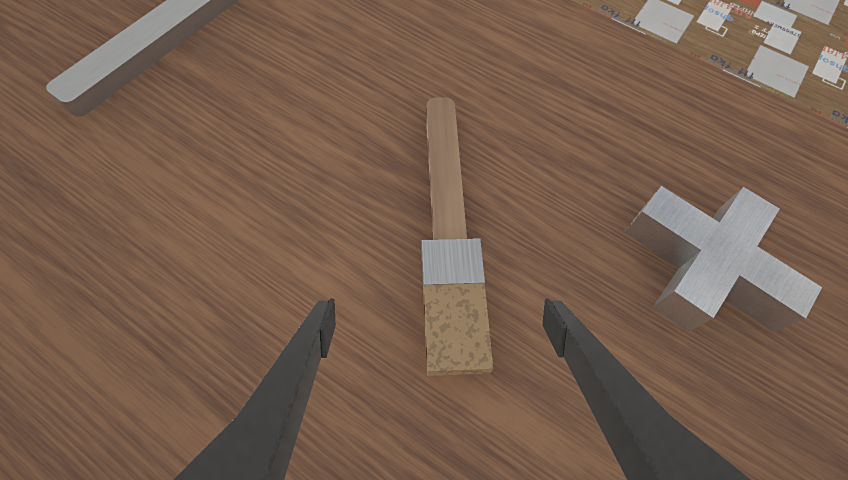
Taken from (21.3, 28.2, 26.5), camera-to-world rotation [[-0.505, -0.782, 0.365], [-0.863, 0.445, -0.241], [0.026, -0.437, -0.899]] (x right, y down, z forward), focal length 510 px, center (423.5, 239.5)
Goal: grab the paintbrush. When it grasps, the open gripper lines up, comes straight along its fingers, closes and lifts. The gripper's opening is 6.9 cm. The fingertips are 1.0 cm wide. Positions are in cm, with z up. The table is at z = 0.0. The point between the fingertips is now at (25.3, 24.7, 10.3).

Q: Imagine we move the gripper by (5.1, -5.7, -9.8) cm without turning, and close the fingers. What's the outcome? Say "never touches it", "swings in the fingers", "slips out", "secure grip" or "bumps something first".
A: secure grip
